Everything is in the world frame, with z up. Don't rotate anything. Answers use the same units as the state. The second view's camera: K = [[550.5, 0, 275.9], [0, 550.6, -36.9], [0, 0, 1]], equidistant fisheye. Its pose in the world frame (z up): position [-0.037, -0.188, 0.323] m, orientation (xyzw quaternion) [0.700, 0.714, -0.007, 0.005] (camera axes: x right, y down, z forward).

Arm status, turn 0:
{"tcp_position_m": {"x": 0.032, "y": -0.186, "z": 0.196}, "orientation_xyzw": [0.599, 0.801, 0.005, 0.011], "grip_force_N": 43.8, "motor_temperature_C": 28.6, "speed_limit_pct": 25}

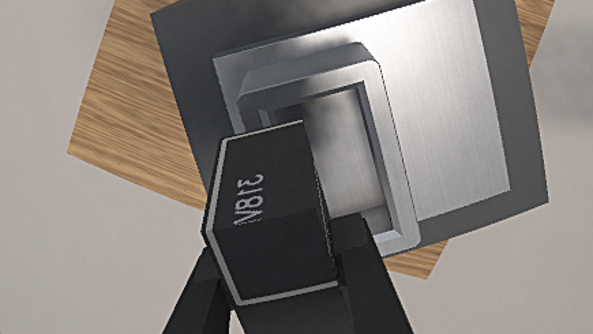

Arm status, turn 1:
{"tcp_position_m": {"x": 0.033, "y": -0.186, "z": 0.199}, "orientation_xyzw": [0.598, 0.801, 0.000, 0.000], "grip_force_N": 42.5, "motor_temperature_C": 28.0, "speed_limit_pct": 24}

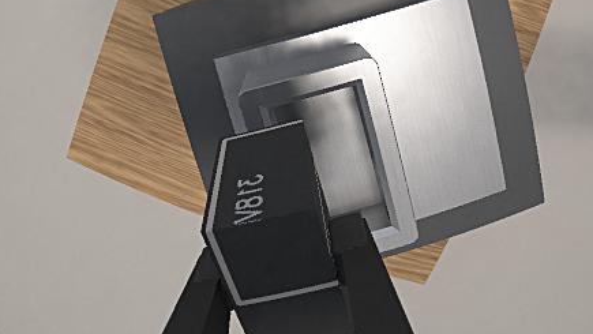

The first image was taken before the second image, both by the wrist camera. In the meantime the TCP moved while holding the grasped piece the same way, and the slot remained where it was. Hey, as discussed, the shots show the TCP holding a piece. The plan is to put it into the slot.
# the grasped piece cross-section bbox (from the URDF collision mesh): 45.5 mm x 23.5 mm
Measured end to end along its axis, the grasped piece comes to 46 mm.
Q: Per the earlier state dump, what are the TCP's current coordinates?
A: {"x": 0.033, "y": -0.186, "z": 0.199}

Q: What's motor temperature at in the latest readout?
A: 28.0 C

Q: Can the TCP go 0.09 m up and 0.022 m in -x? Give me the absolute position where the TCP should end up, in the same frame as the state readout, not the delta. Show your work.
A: Now at {"x": 0.033, "y": -0.186, "z": 0.199}
Move by {"x": -0.022, "y": 0.000, "z": 0.090}
x: 0.033 - 0.022 = 0.011
y: -0.186 + 0.000 = -0.186
z: 0.199 + 0.090 = 0.289
So: {"x": 0.011, "y": -0.186, "z": 0.289}

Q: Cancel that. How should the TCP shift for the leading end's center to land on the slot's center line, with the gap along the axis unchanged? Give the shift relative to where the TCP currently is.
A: {"x": -0.004, "y": 0.015, "z": 0.000}
